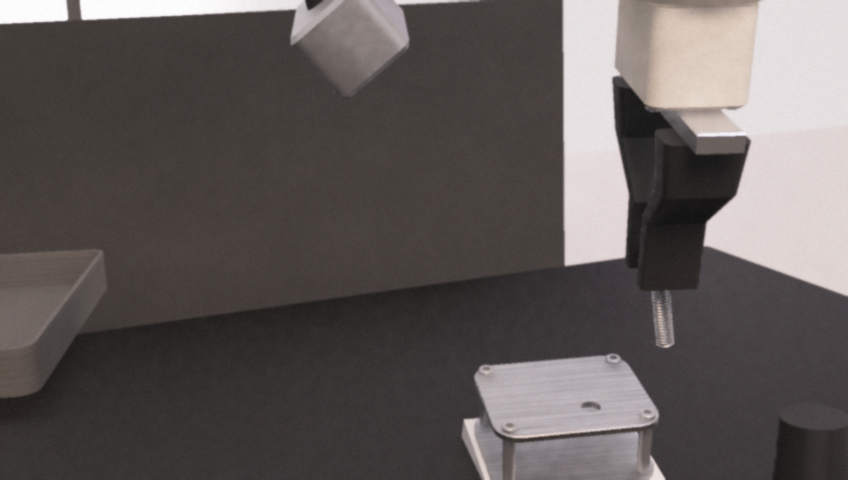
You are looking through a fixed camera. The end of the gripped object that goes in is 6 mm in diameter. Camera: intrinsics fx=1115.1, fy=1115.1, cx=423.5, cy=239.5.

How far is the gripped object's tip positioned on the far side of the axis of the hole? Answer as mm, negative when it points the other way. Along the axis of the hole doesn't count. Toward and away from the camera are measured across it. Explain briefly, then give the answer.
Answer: Leading end at [665, 343], hole at [590, 406]
Gap along the axis ≈ 46.2 mm
Pushed straight in, it lands at [654, 458]
Its miss has a component of 45.0 px closer to the camera
Scale that way ≈ 1.52 px/mm
Offset = 45.0 / 1.52 = 29.6 mm
Answer: -29.6

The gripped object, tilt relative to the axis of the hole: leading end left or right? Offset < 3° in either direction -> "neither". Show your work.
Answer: Leading end at [665, 343]
10 mm back along its center line: [662, 317]
If it were straight, that would be at [667, 316]
The difference has a component of 4.6 px left
At about 3.11 px/mm, that's 4.6 / 3.11 = 1.5 mm
Its tail end leans asin(1.5 / 10) = 9° that way, so its leading end points right
Answer: Right

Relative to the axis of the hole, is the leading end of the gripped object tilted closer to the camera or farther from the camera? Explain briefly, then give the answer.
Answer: If it were straight, the gripped object would be seen about 61° from end-on
It's seen about 58° from end-on
Its tail end leans 61 - 58 = 3° closer to the camera, so its leading end points farther from the camera
Answer: Farther

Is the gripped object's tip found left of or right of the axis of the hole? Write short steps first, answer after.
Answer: Leading end at [665, 343], hole at [590, 406]
Gap along the axis ≈ 46.2 mm
Pushed straight in, it lands at [654, 458]
Its miss has a component of 67.4 px right
Scale that way ≈ 2.8 px/mm
Offset = 67.4 / 2.8 = 24.1 mm
Answer: Right
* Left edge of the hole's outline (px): [580, 405]
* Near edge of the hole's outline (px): [590, 412]
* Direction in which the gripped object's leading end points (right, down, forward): [0.16, 0.89, 0.42]
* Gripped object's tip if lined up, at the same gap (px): [597, 297]
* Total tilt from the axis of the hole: 9°
